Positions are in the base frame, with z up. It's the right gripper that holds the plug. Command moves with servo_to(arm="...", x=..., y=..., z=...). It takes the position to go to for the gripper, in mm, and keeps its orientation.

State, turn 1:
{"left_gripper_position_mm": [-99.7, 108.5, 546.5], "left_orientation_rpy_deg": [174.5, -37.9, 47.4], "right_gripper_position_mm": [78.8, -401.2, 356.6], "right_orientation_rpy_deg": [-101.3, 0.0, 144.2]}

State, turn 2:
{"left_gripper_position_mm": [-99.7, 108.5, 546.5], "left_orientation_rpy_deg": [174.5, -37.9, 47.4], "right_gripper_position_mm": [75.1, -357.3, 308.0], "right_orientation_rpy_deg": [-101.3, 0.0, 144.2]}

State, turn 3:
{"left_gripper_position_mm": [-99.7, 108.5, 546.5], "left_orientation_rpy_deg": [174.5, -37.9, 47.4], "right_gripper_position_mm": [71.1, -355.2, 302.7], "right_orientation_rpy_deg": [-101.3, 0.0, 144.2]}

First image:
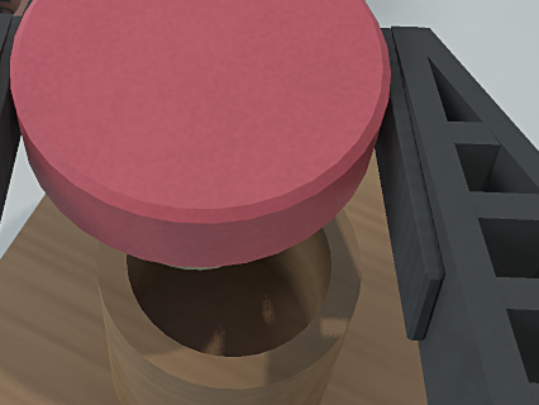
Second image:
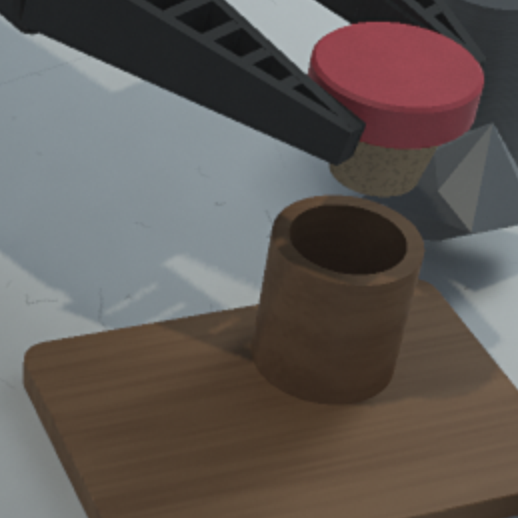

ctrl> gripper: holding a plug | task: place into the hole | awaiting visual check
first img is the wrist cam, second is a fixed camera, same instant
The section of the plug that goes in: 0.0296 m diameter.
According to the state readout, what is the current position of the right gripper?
[71.1, -355.2, 302.7]
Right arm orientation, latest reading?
[-101.3, 0.0, 144.2]
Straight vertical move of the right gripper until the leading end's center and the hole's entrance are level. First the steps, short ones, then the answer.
Now at [71.1, -355.2, 302.7]
Move by [0.0, 0.0, -18.4]
x: 71.1 + 0.0 = 71.1
y: -355.2 + 0.0 = -355.2
z: 302.7 - 18.4 = 284.3
Answer: servo_to(arm="right", x=71.1, y=-355.2, z=284.3)
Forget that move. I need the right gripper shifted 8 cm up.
servo_to(arm="right", x=71.1, y=-355.2, z=382.7)
